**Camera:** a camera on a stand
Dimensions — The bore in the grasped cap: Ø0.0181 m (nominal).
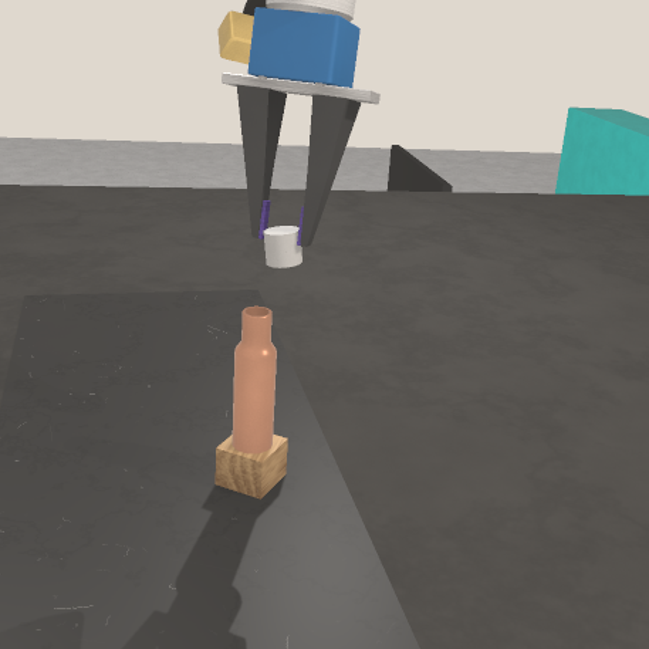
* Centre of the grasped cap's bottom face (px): (284, 262)
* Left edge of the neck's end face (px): (242, 311)
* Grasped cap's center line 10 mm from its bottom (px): (283, 246)
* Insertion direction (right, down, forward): [-0.07, 0.93, 0.35]
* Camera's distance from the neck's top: 48.9 cm
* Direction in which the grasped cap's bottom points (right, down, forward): [0.05, 0.95, 0.32]
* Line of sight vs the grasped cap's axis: 73.8°
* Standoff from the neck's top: 17.3 mm
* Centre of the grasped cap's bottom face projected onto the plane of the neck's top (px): (283, 290)
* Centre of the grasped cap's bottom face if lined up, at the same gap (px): (258, 282)
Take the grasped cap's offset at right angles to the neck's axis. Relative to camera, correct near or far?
Near
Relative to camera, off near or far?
Far
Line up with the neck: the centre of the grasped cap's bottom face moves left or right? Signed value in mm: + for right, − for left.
-14.4
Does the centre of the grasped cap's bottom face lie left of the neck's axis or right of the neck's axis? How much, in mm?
14.4 mm right
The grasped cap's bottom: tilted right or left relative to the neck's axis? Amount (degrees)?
7.1° right
